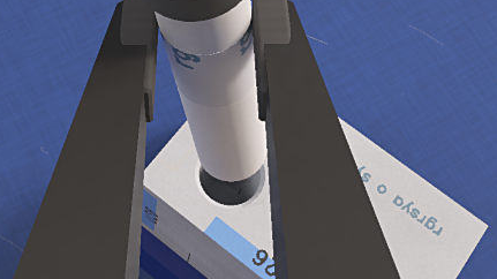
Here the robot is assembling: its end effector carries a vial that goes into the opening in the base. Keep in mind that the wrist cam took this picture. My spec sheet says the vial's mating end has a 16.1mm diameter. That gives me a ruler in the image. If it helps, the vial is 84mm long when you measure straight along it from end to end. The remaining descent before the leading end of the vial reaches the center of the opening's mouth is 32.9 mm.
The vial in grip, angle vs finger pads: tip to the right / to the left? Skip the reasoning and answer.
right

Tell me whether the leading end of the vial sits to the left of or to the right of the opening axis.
left

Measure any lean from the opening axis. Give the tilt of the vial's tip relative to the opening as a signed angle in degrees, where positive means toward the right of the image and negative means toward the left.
+10.8°

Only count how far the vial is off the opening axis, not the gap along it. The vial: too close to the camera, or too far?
Too close

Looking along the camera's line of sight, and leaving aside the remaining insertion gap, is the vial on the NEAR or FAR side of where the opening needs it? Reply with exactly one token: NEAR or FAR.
NEAR
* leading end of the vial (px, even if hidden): [232, 149]
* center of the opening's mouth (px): [230, 173]
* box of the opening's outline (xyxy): [199, 144, 261, 204]
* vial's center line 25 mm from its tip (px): [223, 104]
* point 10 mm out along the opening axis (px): [234, 162]
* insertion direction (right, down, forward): [-0.09, 0.45, 0.89]
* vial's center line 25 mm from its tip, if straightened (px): [245, 110]
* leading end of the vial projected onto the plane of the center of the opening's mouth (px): [219, 190]
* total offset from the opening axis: 5.4 mm
